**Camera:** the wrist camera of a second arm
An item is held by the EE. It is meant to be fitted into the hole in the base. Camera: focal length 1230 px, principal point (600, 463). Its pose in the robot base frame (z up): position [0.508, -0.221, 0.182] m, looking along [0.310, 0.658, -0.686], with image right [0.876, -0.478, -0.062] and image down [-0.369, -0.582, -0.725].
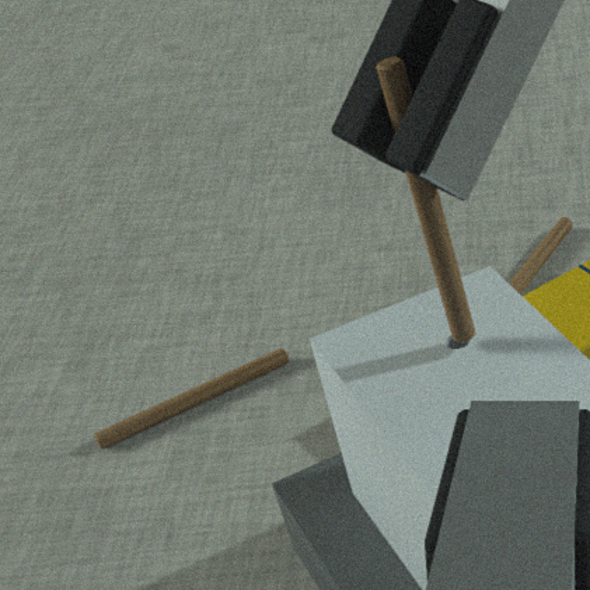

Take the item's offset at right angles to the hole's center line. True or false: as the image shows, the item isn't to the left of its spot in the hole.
True
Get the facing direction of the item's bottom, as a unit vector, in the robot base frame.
[0.05, -0.11, -0.99]
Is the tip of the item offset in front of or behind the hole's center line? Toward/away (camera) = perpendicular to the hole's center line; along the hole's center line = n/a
in front
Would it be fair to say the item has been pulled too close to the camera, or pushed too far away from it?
pulled
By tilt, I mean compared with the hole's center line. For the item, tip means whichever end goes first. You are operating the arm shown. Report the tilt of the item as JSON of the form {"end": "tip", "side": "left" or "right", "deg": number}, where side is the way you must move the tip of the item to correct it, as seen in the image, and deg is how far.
{"end": "tip", "side": "left", "deg": 4.6}
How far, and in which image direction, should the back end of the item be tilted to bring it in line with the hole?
4.6° to the right
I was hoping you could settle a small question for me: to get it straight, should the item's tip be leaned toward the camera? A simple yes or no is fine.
No
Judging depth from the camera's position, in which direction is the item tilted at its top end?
Away from the camera's position
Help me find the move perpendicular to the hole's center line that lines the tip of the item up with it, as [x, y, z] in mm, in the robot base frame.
[-0.8, 1.8, 0.0]
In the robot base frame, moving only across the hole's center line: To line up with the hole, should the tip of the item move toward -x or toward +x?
-x
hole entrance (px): (457, 341)
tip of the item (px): (464, 337)
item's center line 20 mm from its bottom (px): (435, 231)
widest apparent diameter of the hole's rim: 25 px
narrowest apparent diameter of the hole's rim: 15 px
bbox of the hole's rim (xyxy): [444, 333, 469, 349]
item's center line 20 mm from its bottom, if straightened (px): (446, 235)
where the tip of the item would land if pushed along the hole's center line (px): (465, 345)
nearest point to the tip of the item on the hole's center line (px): (455, 333)
